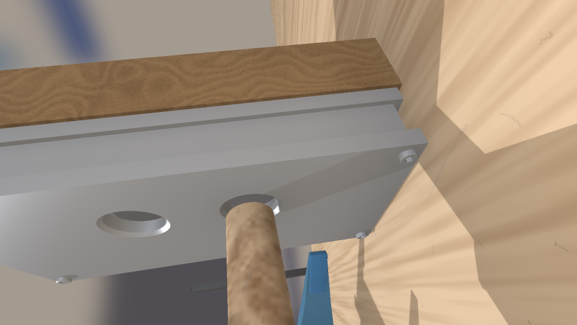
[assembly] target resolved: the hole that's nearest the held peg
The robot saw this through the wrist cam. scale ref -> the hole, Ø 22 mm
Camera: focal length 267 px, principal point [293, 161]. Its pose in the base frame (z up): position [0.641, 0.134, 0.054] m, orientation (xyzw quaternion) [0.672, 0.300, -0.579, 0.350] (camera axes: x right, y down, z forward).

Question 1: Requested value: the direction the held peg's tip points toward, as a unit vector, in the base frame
[-0.97, -0.23, 0.06]

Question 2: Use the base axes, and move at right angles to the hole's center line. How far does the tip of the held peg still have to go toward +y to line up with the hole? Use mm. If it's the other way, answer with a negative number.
3

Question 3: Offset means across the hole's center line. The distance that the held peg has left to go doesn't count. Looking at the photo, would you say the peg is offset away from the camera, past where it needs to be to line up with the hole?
Yes

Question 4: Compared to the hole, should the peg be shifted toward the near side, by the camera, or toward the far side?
Toward the near side, 3 mm.

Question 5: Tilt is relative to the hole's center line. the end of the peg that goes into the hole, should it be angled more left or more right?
right

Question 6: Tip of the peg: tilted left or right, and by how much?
Left by 2°

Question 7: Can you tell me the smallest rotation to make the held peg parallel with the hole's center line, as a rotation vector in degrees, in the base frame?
[0, -4, -13]

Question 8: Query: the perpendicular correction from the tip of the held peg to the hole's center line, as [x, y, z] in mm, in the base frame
[0.0, 2.8, -1.1]

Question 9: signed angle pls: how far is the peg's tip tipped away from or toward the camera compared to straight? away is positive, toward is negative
+14°

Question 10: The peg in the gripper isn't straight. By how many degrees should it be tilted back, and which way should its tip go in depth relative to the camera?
14°, tip toward the camera
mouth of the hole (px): [251, 209]
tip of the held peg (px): [250, 218]
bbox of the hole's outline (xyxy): [223, 196, 278, 220]
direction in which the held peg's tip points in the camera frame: [-0.21, -0.65, 0.74]
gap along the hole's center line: 2 mm
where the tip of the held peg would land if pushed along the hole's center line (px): [250, 212]
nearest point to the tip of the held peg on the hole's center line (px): [252, 214]
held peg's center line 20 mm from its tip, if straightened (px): [253, 269]
